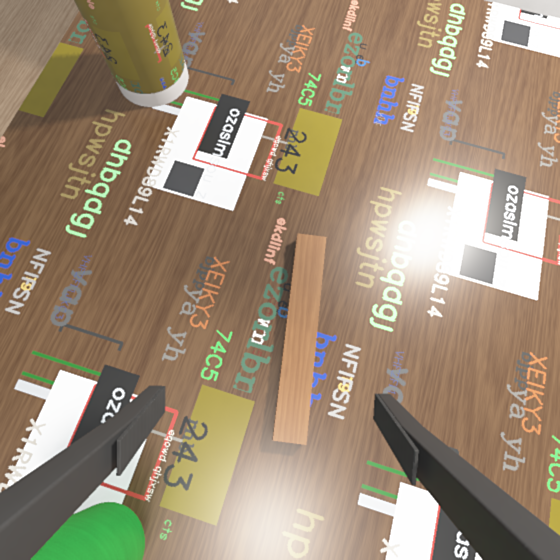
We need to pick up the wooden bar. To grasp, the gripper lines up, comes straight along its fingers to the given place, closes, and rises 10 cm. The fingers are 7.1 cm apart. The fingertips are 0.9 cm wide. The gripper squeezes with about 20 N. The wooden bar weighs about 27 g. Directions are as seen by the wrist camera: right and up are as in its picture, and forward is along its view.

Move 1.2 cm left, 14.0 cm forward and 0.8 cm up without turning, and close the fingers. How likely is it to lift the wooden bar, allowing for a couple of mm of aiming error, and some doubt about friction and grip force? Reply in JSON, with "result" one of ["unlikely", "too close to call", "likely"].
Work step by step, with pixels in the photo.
Open fingertips: (210, 324) and (307, 327)
Their height above the table: 1.0 cm
Way in: a finger hits the wooden bar at (315, 335).
Answer: {"result": "unlikely"}

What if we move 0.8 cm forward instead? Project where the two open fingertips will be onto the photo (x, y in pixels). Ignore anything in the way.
(172, 391) and (368, 398)

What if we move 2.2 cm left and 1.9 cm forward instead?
(123, 383) and (304, 389)

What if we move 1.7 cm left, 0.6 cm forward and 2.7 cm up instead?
(122, 316) and (322, 324)

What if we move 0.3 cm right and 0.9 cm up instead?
(175, 373) and (383, 380)

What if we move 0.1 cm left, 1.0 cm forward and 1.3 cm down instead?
(170, 424) and (362, 430)

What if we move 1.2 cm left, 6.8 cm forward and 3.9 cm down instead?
(183, 429) and (317, 434)

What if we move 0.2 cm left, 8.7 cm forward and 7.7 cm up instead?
(208, 216) and (330, 222)

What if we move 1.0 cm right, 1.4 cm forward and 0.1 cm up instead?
(205, 383) and (391, 389)
